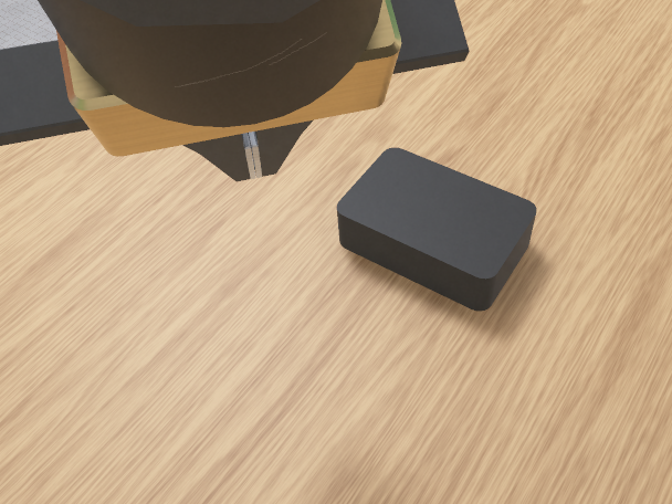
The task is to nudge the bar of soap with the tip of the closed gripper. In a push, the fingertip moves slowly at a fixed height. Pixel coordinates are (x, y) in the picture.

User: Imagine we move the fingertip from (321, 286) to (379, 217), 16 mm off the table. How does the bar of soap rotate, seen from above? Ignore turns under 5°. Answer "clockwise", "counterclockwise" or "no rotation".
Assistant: clockwise
